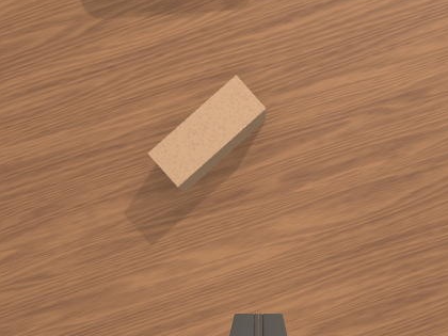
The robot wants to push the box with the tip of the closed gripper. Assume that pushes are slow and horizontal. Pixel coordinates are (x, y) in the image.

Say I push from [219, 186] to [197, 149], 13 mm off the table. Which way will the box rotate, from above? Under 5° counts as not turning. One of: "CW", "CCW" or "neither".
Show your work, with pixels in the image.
In the image, it goes mostly up.
The center of mass is at [209, 136].
The push's line passes left of the center of mass.
Pushing up, left of the center of mass, turns it clockwise.
Answer: CW
